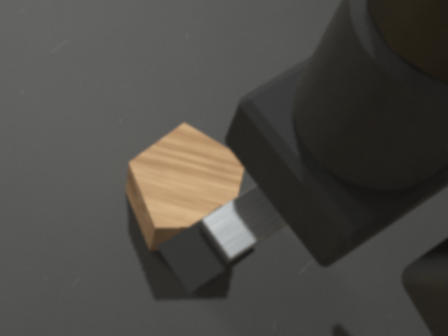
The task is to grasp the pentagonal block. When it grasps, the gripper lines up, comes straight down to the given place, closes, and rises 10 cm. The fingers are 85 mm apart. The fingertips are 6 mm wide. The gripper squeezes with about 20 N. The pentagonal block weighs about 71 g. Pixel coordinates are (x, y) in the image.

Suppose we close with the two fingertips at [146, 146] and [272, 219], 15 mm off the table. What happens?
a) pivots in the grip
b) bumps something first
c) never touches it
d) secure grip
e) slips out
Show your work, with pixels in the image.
Way in: clear.
The fingers overlap it by 28 mm from their tips.
Width at the pads: 48 mm
Once gripped, the pads press on it about 20° from head-on.
Weight: about 71 g
Center of mass: [184, 192], 16 mm horizontally from the middle of where it's gripped
The pads can hold that.
Answer: d
